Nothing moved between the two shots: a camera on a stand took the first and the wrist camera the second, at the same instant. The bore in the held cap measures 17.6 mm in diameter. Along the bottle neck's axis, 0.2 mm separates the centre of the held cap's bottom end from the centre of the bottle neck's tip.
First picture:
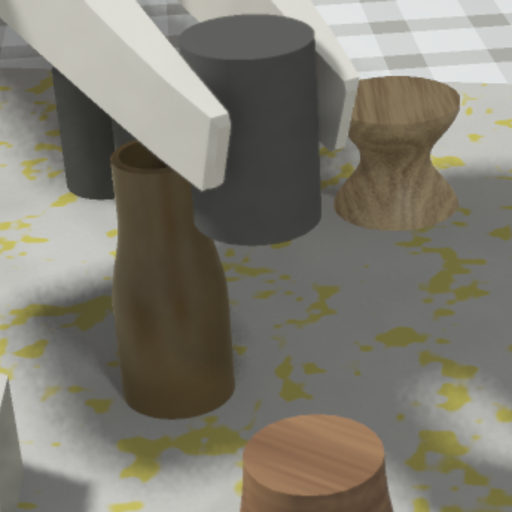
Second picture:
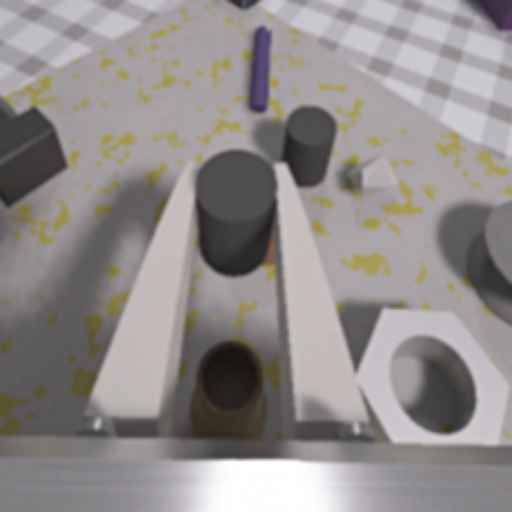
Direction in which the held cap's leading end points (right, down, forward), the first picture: [0.03, 0.86, 0.52]
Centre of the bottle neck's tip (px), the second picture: (229,377)
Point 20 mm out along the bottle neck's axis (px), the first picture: (145,43)
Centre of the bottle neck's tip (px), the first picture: (156,153)
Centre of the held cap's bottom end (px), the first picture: (258,217)
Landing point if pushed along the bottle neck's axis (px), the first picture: (258,218)
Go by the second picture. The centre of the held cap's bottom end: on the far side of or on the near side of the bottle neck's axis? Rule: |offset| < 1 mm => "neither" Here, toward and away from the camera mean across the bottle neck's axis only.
Far side
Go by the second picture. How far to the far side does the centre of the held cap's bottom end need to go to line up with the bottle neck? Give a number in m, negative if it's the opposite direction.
-0.0330
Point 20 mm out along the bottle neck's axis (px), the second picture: (231,348)
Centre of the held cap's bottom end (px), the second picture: (234,242)
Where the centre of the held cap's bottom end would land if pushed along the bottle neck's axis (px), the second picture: (234,242)
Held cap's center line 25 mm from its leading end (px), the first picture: (248,67)
